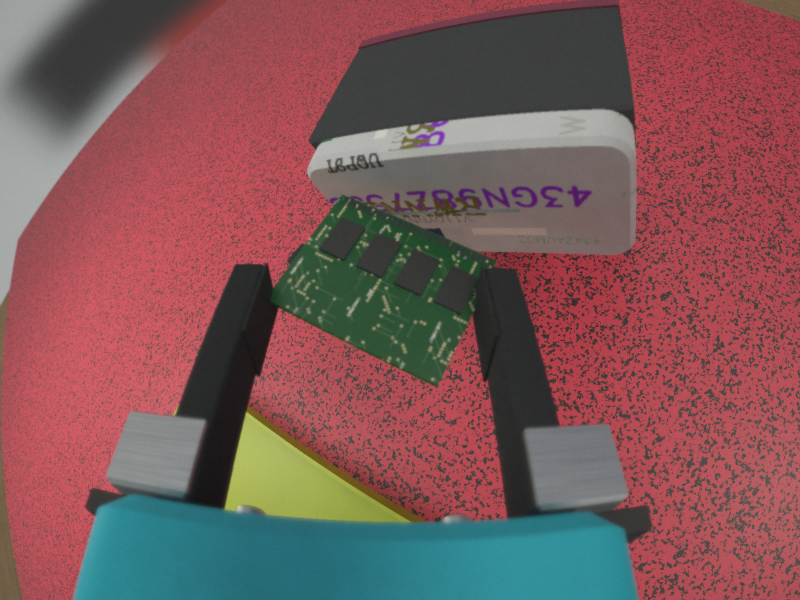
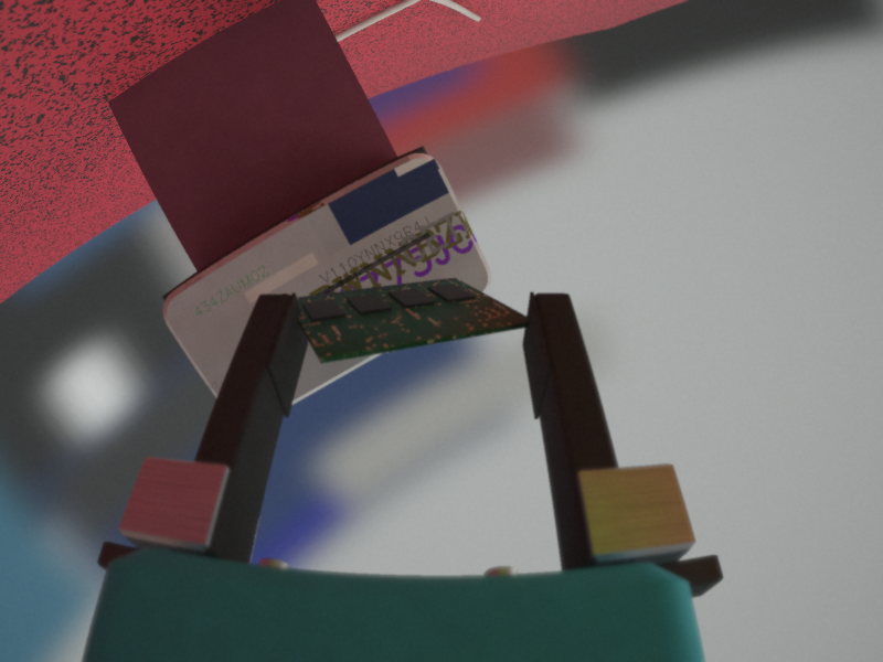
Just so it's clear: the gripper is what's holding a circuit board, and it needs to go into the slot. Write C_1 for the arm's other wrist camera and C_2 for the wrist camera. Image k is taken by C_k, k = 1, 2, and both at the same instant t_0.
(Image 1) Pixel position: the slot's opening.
(439, 212)
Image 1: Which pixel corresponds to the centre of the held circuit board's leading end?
(416, 226)
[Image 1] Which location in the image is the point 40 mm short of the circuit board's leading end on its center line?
(361, 318)
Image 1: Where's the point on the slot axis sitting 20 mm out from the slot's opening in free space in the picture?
(426, 258)
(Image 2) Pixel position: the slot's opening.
(354, 275)
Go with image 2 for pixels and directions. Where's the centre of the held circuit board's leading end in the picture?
(375, 289)
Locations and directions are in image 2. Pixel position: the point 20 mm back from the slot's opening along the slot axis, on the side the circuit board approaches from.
(360, 285)
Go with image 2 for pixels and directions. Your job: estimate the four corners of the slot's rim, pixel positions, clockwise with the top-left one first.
(281, 314), (426, 232), (428, 237), (284, 318)
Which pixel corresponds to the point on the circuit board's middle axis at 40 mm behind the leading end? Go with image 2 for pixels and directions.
(424, 328)
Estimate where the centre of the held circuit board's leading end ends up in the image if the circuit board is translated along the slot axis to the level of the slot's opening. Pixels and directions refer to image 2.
(372, 283)
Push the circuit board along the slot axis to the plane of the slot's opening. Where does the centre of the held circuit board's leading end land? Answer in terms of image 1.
(423, 203)
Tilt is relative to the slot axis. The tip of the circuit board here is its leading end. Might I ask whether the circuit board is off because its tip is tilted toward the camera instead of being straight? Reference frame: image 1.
No
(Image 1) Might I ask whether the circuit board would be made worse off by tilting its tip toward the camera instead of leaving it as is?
No
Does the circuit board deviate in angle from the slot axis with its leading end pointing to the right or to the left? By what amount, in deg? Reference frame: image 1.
right, 12 degrees
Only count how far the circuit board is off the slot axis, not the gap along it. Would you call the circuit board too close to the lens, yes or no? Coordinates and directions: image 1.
Yes
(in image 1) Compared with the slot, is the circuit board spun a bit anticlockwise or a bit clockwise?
clockwise
